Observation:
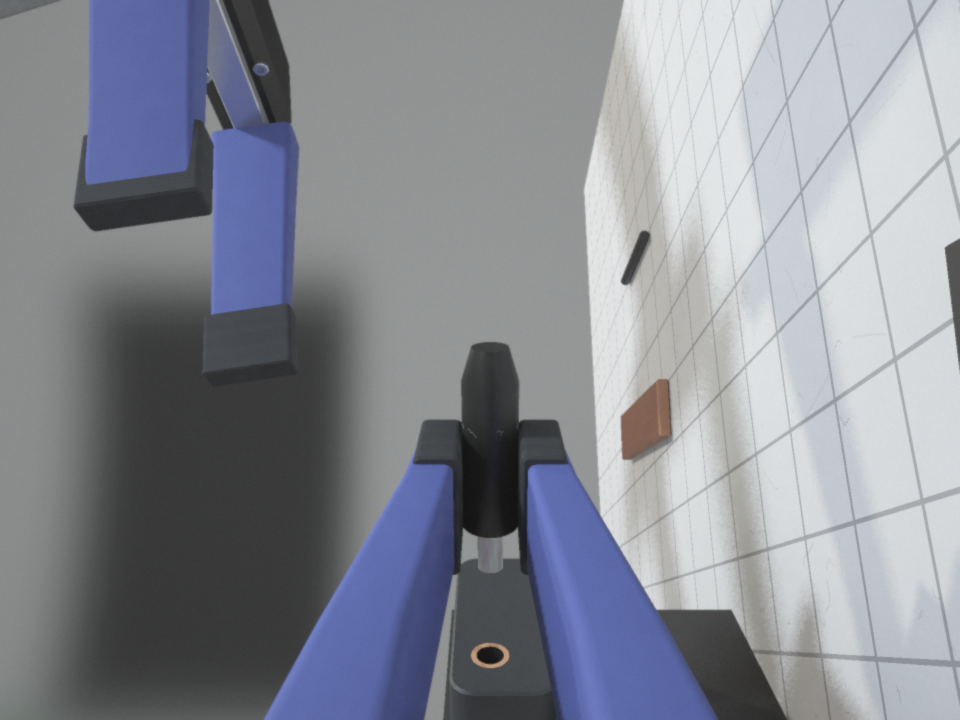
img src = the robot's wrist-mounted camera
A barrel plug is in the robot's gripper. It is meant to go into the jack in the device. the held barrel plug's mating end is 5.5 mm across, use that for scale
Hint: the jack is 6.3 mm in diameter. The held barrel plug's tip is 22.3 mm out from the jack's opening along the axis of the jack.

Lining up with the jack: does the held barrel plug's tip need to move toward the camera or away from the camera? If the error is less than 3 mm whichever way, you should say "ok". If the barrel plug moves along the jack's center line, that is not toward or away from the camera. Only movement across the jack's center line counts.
ok
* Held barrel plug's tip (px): (490, 569)
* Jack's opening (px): (490, 655)
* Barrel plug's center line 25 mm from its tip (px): (490, 463)
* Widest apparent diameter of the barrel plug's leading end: 17 px
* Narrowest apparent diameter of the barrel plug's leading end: 10 px
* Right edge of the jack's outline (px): (504, 655)
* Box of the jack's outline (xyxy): [476, 646, 503, 664]
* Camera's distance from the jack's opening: 18.6 cm
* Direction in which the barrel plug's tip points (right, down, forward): [0.00, 0.96, 0.29]
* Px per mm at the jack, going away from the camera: 2.9
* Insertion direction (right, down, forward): [0.00, 0.96, 0.29]
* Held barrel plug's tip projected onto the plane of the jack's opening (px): (490, 656)
